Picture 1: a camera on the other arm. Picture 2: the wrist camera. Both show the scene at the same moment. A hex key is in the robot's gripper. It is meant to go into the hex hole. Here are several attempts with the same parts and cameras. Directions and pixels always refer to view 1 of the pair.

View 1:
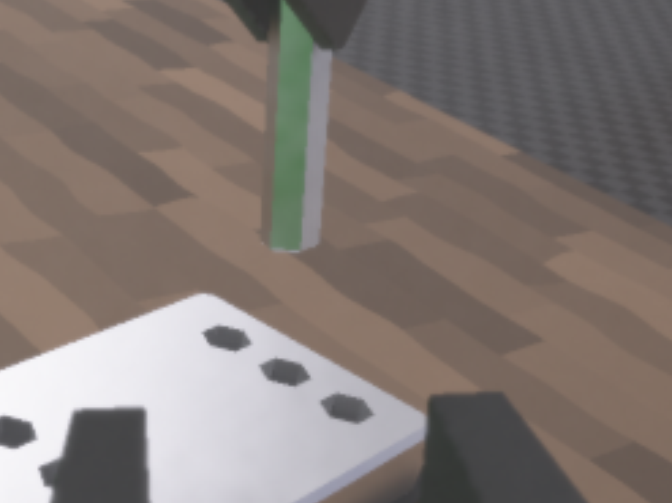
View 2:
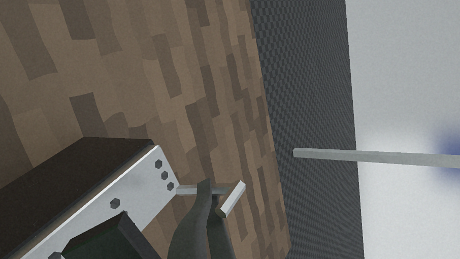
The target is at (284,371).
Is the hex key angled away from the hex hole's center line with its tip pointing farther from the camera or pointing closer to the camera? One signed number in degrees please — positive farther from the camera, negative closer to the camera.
-7
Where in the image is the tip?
(289,245)

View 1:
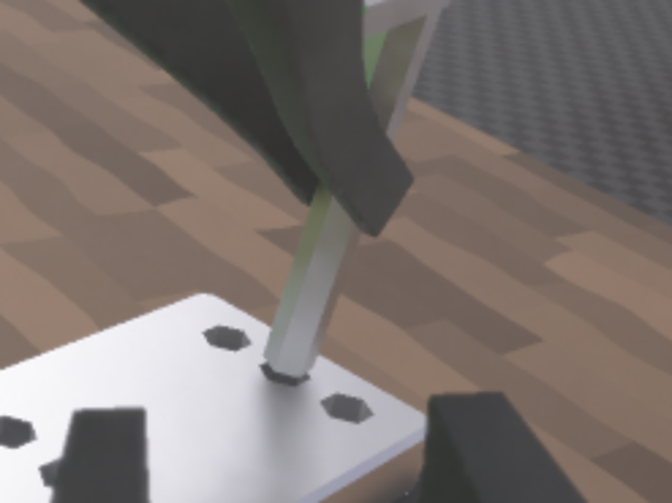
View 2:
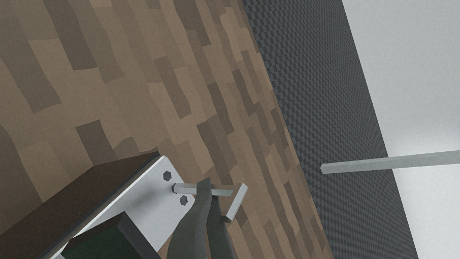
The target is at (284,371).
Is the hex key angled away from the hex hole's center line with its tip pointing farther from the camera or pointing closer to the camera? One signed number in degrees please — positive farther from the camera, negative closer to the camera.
3
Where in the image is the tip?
(287,364)
